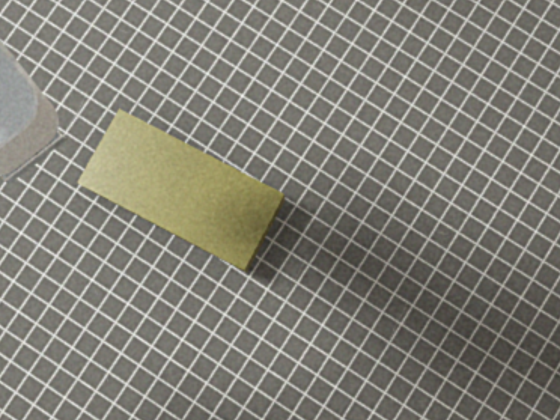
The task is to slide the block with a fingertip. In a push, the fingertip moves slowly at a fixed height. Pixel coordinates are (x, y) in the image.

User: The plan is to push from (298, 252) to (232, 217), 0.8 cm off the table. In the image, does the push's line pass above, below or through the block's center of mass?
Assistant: Through it

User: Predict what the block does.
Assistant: It slides along with almost no turn.
